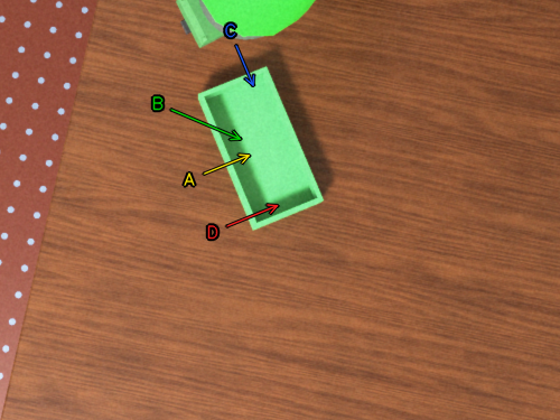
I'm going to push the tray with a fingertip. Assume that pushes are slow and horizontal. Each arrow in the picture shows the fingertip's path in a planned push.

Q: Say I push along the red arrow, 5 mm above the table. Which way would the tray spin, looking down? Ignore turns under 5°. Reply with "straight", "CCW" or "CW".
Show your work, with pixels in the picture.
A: The push goes from [227, 226] to [277, 205].
In the picture, it goes mostly right.
The center of mass is at [259, 149].
The push's line passes below the center of mass.
Pushing right, below the center of mass, turns it counterclockwise.
Answer: CCW
